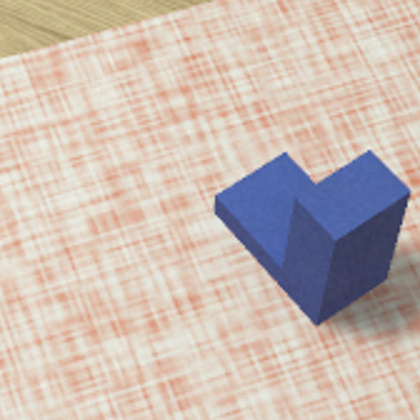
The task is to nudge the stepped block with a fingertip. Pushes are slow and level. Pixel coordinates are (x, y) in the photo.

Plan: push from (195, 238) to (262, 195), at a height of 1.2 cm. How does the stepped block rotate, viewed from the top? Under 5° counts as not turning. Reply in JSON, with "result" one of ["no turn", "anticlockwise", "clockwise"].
{"result": "clockwise"}
